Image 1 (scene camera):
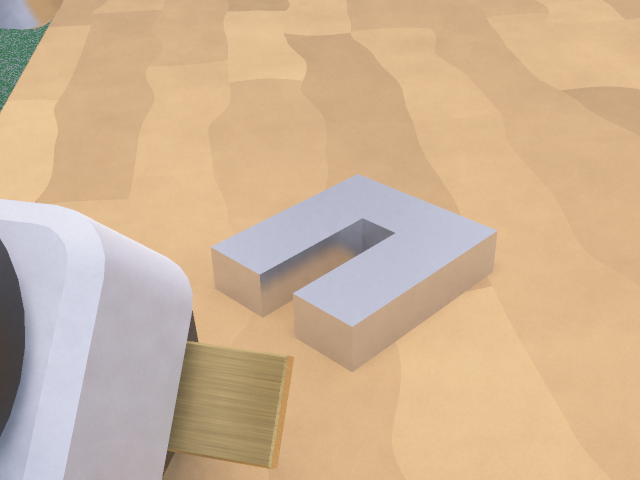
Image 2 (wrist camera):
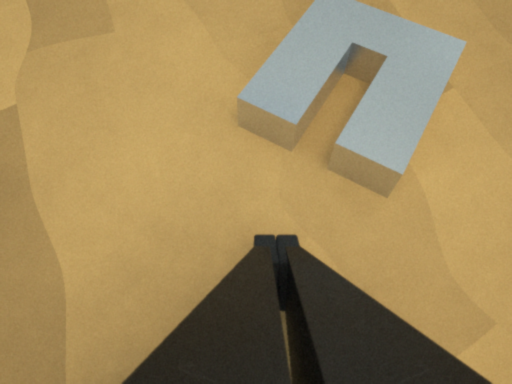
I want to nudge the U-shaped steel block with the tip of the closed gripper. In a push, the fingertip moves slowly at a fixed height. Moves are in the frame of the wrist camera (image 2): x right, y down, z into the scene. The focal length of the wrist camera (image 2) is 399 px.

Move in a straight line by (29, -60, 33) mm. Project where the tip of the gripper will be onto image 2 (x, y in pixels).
(338, 108)

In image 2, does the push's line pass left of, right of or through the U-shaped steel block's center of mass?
Through it

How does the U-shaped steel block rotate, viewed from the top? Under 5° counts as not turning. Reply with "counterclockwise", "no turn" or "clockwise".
no turn

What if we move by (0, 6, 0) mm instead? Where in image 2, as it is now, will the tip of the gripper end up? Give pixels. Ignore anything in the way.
(275, 272)

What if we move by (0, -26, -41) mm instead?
(282, 181)
